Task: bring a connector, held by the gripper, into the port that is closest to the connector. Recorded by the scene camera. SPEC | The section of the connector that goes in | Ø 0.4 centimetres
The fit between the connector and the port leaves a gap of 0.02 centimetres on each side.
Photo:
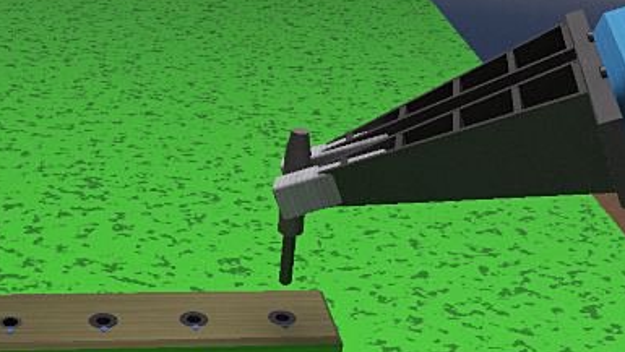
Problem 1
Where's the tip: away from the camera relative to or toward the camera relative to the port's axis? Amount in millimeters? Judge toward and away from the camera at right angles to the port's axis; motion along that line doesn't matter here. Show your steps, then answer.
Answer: Tip at (285, 283), port at (282, 317)
Gap along the axis ≈ 11.7 mm
Pushed straight in, it lands at (281, 316)
Its miss has a component of 1.6 px away from the camera
Scale that way ≈ 1.69 px/mm
Offset = 1.6 / 1.69 = 0.9 mm
Answer: away, 0.9 mm
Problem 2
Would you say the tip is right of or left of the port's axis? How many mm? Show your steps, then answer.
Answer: Tip at (285, 283), port at (282, 317)
Gap along the axis ≈ 11.7 mm
Pushed straight in, it lands at (281, 316)
Its miss has a component of 0.8 px left
Scale that way ≈ 3.26 px/mm
Offset = 0.8 / 3.26 = 0.2 mm
Answer: left, 0.2 mm
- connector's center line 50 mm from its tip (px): (300, 131)
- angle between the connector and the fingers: 65°
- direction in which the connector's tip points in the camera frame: [-0.08, 0.90, 0.42]
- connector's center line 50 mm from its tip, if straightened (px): (300, 131)
